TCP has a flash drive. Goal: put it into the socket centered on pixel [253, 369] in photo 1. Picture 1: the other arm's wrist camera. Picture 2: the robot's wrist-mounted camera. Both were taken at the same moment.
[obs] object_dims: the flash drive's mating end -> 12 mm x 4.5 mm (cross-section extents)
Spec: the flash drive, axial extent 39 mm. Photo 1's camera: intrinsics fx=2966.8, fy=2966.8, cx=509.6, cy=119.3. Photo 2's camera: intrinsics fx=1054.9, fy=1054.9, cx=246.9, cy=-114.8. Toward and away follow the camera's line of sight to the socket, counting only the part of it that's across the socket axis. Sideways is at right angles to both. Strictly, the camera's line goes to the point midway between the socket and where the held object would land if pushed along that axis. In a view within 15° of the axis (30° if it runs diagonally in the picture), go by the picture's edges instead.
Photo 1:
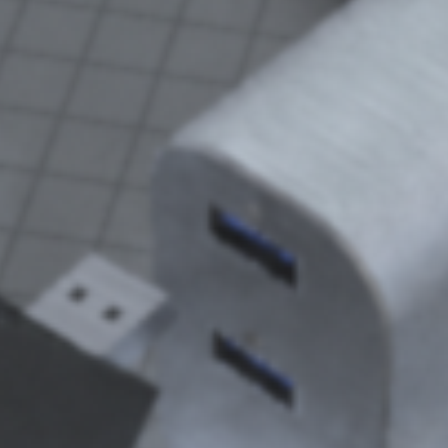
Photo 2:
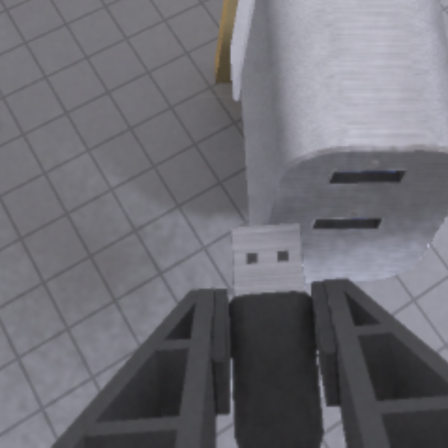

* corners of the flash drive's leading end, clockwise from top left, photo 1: (92, 250), (171, 293), (178, 322), (100, 278)
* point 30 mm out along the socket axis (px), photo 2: (369, 402)
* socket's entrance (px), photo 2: (347, 223)
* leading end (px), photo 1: (135, 286)
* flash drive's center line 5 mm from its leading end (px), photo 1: (103, 314)
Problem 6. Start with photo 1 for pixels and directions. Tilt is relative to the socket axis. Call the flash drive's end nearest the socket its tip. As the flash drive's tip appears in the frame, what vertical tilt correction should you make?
Tip tilted down
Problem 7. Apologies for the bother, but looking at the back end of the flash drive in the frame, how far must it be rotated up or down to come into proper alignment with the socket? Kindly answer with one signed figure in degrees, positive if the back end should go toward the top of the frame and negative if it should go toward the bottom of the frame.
+3°
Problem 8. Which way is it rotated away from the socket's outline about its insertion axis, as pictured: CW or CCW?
CCW
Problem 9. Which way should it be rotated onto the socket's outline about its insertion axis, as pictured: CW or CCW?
CW
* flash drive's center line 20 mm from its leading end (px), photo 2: (273, 349)
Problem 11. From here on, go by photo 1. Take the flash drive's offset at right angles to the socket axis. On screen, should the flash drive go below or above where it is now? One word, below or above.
below
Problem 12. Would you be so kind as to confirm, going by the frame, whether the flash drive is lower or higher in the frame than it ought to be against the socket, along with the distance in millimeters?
Higher, 15.2 mm
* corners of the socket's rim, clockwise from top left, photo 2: (315, 219), (382, 218), (377, 228), (311, 229)
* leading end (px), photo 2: (265, 227)
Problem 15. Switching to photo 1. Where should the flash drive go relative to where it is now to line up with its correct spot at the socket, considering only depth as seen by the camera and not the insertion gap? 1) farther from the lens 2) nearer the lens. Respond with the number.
2
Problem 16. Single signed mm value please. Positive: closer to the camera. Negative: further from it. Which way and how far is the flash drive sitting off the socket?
-4.9
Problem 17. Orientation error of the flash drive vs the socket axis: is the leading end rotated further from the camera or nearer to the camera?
nearer
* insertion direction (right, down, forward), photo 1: [0.62, -0.52, 0.58]
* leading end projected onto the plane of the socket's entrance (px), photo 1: (148, 276)
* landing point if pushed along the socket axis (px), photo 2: (264, 217)
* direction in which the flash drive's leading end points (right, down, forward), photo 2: [-0.06, -0.82, 0.57]
